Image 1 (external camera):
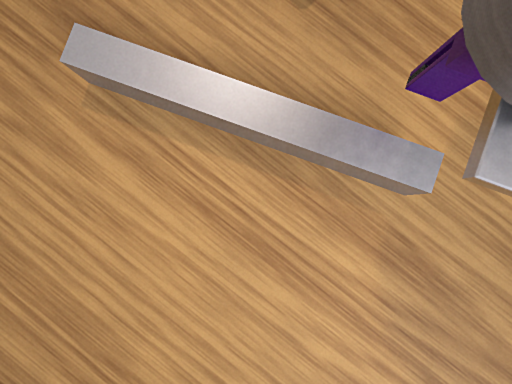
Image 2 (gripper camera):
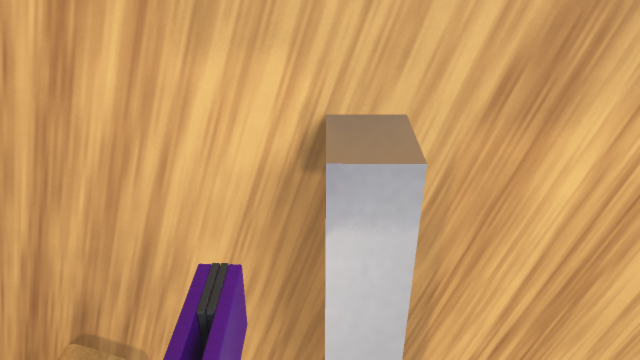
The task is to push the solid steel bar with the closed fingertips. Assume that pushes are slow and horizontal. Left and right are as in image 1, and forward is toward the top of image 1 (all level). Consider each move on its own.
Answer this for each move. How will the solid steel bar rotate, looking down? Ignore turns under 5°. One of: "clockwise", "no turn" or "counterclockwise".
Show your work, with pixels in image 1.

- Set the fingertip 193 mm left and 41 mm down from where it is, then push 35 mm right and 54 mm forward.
Center of mass: (251, 115)
Path: (92, 110) to (147, 29)
Looking along the push, its line passes 90 mm left of the center of mass.
Pushing on the left turns it clockwise.
Answer: clockwise

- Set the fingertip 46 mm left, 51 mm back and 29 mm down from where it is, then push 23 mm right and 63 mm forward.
Center of mass: (251, 115)
Path: (324, 189) to (360, 86)
Looking along the push, its line passes 57 mm right of the center of mass.
Pushing on the right turns it counterclockwise.
Answer: counterclockwise

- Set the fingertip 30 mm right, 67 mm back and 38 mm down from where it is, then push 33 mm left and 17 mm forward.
Center of mass: (251, 115)
Path: (442, 215) to (389, 188)
The line of the push goes through the center of mass.
That leaves almost no lever to turn it.
Answer: no turn
